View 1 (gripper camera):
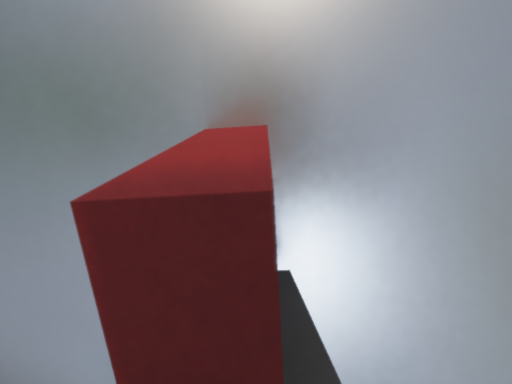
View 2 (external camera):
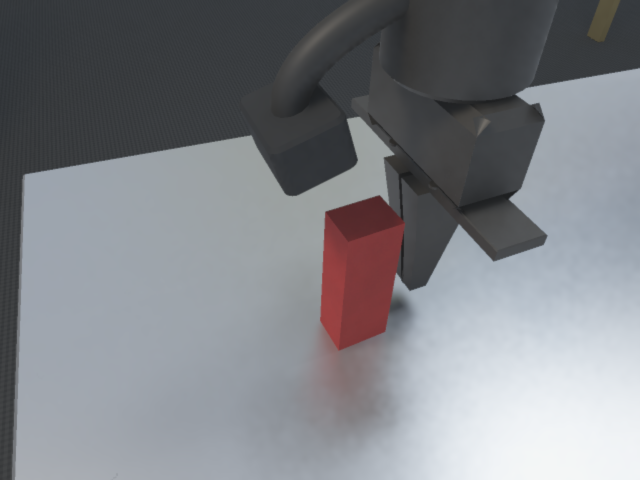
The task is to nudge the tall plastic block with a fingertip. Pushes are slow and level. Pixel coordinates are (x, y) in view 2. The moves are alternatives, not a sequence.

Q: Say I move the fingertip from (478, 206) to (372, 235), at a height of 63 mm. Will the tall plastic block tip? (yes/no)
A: yes

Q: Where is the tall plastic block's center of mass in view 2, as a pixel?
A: (358, 277)

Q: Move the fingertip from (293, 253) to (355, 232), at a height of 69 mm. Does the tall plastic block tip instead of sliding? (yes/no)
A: yes
